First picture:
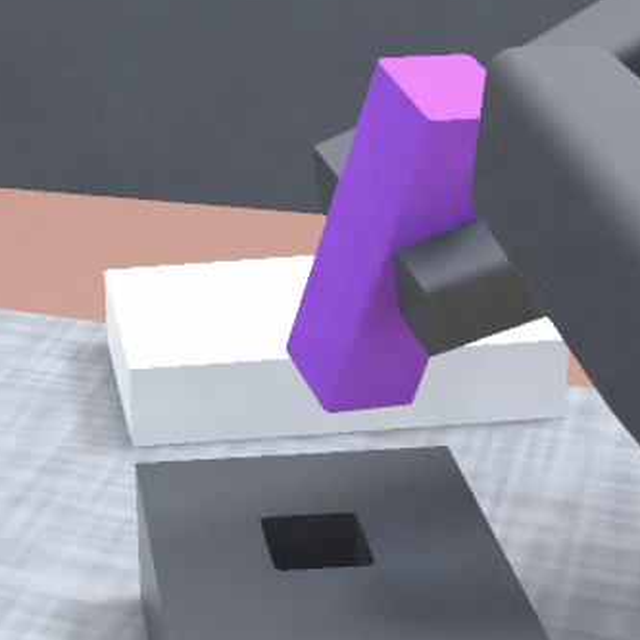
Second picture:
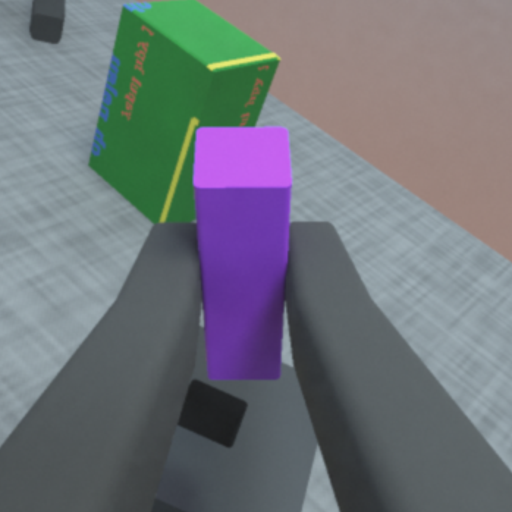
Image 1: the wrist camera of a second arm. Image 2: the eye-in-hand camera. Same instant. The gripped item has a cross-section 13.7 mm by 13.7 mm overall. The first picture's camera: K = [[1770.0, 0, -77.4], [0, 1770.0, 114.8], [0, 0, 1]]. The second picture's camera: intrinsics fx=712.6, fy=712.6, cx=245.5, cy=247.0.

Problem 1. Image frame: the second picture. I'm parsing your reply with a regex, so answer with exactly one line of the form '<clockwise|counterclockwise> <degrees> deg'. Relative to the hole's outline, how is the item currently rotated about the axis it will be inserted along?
counterclockwise 18 deg
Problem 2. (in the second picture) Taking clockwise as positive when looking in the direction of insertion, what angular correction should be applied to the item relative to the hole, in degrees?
18°
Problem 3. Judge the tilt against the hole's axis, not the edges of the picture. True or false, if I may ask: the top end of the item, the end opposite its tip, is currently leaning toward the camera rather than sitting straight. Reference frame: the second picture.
True
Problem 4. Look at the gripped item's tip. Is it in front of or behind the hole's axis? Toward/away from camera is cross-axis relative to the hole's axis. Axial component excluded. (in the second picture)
In front
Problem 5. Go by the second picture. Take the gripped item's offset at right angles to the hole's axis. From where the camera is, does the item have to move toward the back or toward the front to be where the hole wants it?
back
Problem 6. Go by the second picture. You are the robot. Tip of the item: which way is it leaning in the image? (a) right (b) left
a
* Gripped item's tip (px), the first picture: x=348, y=374
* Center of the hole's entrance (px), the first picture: x=316, y=540
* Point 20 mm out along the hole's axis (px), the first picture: x=315, y=415
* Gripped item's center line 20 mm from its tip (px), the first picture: x=388, y=261
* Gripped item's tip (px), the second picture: x=243, y=349
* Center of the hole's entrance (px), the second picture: x=211, y=412
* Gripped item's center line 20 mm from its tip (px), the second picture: x=243, y=281
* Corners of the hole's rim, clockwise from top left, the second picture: x=192, y=377, x=248, y=402, x=231, y=449, x=171, y=422
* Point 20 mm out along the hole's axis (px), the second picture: x=238, y=352
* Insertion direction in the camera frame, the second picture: [-0.31, 0.74, 0.60]
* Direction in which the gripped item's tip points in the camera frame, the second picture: [0.00, 0.69, 0.72]
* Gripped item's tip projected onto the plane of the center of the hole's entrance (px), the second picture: x=207, y=428
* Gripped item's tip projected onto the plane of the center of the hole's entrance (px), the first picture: x=347, y=537
